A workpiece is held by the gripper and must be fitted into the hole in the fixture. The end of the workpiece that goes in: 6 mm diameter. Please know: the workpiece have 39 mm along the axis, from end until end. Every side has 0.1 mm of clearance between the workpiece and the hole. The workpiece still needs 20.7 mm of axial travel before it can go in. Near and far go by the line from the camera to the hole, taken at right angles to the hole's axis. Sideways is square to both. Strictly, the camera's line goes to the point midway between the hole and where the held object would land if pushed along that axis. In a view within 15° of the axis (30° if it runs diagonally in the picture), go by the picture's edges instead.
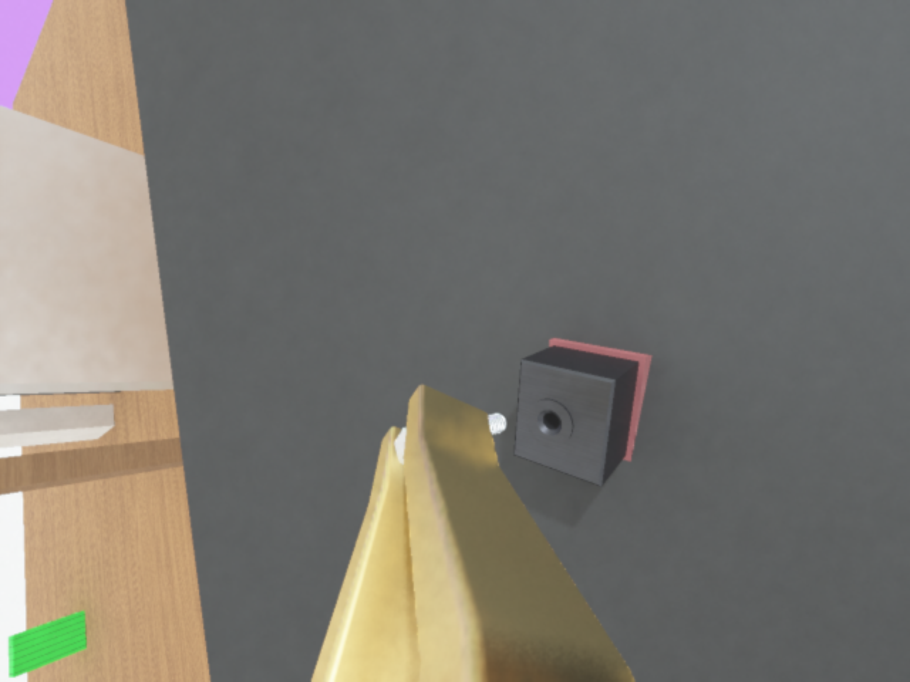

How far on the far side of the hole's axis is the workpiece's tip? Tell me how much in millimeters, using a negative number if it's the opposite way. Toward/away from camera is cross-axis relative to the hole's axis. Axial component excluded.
+2
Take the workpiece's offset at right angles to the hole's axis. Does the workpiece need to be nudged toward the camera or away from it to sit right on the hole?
Toward it
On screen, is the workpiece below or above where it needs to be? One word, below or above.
above
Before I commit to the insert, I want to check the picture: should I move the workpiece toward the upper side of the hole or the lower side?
Move it toward the lower side in the picture.
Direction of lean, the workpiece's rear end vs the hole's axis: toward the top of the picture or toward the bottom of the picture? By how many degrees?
Can't tell exactly from this view: somewhere between 36.0° up and 2.0° up. I'd look again from closer, or from another side.
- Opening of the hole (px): (549, 422)
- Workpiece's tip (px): (498, 422)
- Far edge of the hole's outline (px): (542, 426)
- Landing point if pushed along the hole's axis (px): (529, 404)
